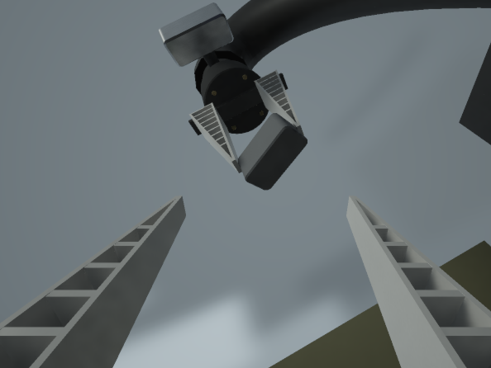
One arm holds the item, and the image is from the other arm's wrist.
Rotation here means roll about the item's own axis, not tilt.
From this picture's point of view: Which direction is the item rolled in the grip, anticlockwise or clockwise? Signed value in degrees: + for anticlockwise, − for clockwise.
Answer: 28
